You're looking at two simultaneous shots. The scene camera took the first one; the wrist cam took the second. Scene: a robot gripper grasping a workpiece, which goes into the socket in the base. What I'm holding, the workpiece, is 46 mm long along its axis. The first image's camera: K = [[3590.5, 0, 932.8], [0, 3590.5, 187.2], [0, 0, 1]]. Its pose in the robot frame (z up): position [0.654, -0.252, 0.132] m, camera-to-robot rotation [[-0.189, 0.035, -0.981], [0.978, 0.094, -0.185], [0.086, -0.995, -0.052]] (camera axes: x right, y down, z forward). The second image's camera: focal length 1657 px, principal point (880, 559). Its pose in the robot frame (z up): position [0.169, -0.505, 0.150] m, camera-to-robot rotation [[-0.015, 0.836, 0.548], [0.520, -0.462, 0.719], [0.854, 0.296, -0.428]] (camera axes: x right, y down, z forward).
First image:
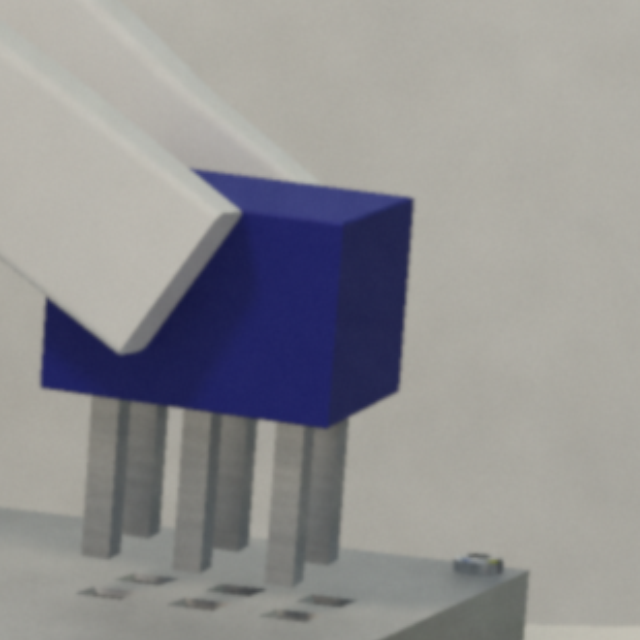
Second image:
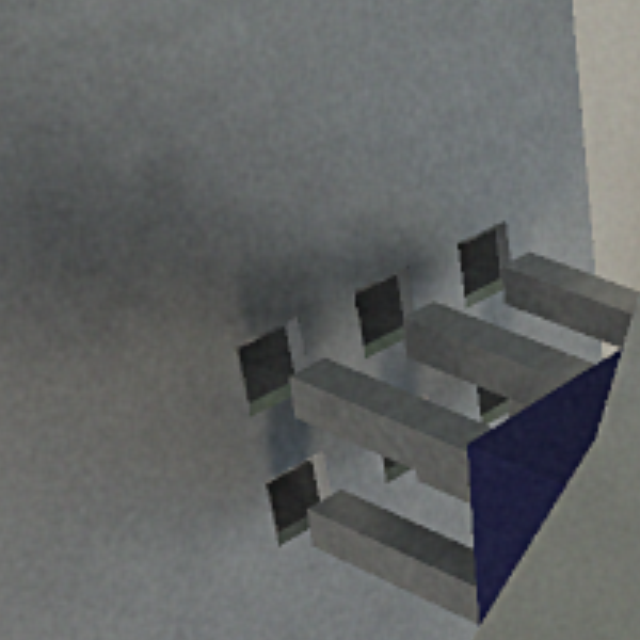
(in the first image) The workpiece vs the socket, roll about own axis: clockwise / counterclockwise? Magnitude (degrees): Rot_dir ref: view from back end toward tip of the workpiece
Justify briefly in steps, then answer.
Across its tip, its midline runs from (107, 541) to (315, 573)
Matched to the socket, that would run from (107, 541) to (315, 573)
So it's rolled about 0°
Answer: 0°

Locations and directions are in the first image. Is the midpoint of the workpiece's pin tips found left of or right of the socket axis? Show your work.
Tip at (211, 557), socket at (217, 597)
Gap along the axis ≈ 4.7 mm
Pushed straight in, it lands at (208, 595)
Its miss has a component of 9.5 px left
Scale that way ≈ 8.18 px/mm
Offset = 9.5 / 8.18 = 1.2 mm
Answer: left

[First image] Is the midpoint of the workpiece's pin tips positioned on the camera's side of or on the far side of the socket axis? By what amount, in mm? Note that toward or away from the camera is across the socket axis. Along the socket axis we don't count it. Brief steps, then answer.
The first image: tip at (211, 557), socket at (217, 597)
The second image: tip at (425, 393), socket at (397, 376)
Let g be the gap along the axis, d the offset away from the first image's camera, and s the offset to the right in the first image
s ≈ -1.2 mm
In the first image it looks 4.8 mm out along the axis: 0.98 g + 0.18 d = 4.8
In the second image it looks 2.6 mm out along the axis: 0.74 g - 0.58 d + 0.36 s = 2.6
Solving: g = 4.7 mm, d = 0.8 mm
Answer: far side, 0.8 mm
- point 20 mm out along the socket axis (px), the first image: (229, 437)
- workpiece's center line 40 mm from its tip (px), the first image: (233, 242)
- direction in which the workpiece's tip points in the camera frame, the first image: [-0.10, 0.98, 0.14]
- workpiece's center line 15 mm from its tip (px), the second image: (568, 452)
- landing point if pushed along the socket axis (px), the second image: (384, 378)

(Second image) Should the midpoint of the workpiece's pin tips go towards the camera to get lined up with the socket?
no

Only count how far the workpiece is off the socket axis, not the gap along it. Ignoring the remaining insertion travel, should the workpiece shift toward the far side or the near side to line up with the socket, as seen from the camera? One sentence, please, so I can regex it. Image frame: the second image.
It should shift toward the far side.

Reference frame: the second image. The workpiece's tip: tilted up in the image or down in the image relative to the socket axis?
up

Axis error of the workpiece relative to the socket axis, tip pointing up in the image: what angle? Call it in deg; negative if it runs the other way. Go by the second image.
3

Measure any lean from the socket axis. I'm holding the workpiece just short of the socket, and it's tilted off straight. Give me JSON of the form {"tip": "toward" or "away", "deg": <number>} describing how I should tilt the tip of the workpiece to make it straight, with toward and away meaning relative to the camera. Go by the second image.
{"tip": "away", "deg": 4}

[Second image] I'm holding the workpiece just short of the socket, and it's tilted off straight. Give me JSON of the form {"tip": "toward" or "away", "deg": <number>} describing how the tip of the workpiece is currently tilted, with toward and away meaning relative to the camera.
{"tip": "toward", "deg": 4}
